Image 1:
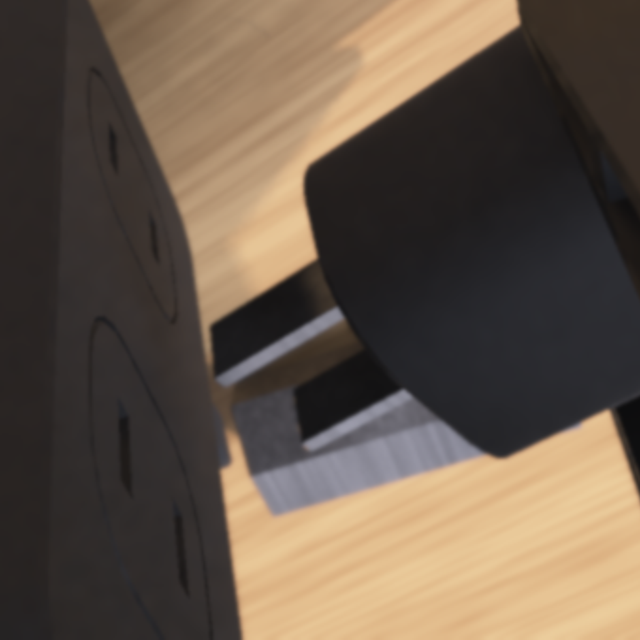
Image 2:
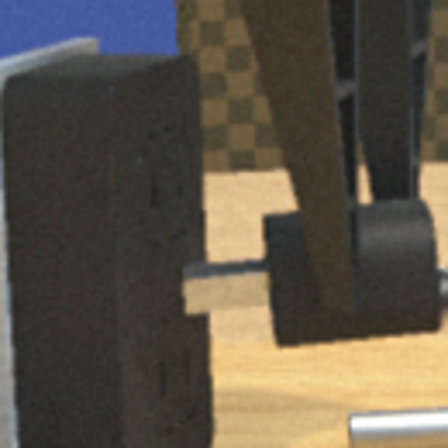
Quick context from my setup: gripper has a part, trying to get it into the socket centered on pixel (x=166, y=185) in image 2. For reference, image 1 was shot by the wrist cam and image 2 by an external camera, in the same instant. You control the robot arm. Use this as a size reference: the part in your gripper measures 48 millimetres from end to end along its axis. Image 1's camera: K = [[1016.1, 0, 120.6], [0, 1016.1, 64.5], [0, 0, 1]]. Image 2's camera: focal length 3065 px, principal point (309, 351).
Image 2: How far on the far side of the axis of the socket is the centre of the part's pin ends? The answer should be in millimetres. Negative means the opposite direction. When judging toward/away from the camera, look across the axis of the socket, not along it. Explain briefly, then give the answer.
Image 2: tip at (182, 289), socket at (166, 185)
Image 1: tip at (257, 389), socket at (153, 498)
Let g be the gap along the axis, d the offset away from image 2's camera, and s the offset downward in image 2
s ≈ 19.5 mm
In image 2 it looks 3.4 mm out along the axis: 0.92 g + 0.38 d - 0.01 s = 3.4
In image 1 it looks -6.9 mm across the axis (down is positive): -0.74 d - 0.67 s = -6.9
Solving: g = 7.3 mm, d = -8.3 mm
=> -8.3
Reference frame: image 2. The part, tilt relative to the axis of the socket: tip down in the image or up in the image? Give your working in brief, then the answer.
Tip at (182, 289)
30 mm back along its center line: (341, 273)
If it were straight, that would be at (333, 295)
The difference has a component of 20.6 px up in the image
At about 5.36 px/mm, that's 20.6 / 5.36 = 3.8 mm
Its tail end leans asin(3.8 / 30) = 7° that way, so its tip points down in the image
=> Down
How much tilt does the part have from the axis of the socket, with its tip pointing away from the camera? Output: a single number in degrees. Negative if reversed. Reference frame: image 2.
-22
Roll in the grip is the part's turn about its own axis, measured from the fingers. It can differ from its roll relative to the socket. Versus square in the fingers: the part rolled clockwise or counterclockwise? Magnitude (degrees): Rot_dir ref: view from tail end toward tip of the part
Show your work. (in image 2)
Across its tip, its midline runs from (180, 273) to (184, 305)
Square in the fingers, that would run from (180, 273) to (184, 305)
So it's rolled about 0°
=> 0°
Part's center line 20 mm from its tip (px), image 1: (437, 286)
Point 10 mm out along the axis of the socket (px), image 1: (282, 465)
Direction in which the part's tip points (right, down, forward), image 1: [-0.73, 0.57, 0.38]
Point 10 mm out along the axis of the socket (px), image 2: (215, 187)
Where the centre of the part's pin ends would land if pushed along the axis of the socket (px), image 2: (146, 288)
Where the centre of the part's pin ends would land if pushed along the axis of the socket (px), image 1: (184, 409)
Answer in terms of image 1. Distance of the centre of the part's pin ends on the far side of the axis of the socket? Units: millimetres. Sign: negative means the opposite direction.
20.4
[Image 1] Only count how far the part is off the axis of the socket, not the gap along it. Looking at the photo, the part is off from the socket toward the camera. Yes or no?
No
